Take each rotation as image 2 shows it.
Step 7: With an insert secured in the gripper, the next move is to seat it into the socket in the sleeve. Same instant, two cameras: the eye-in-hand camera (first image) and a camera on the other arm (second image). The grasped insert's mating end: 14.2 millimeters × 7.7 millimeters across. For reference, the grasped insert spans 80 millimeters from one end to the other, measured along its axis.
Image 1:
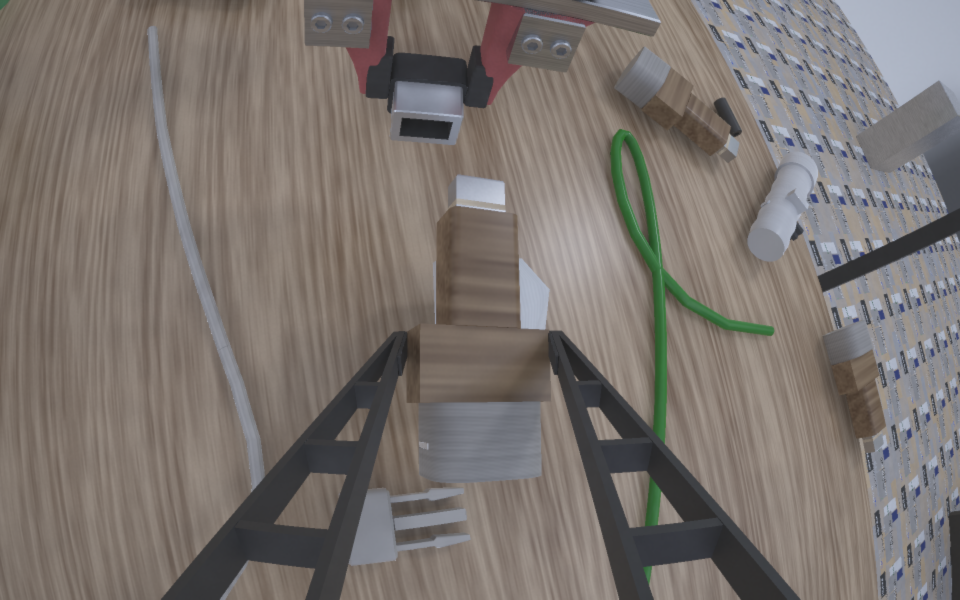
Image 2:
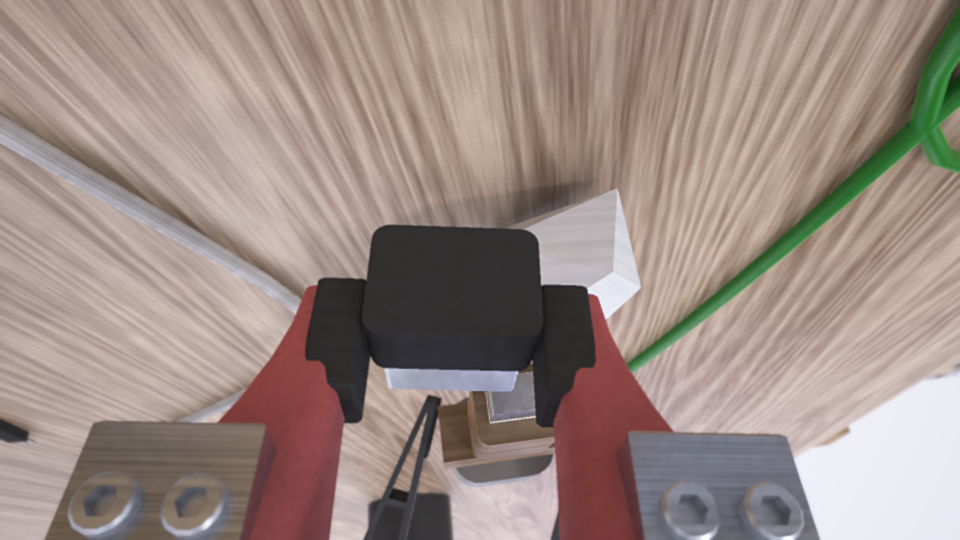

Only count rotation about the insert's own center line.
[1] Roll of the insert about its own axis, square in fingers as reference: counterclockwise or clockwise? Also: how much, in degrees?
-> counterclockwise, 21°
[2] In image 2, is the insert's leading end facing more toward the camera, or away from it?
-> toward
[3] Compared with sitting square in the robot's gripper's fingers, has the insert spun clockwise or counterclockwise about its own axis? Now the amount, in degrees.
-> counterclockwise, 21°
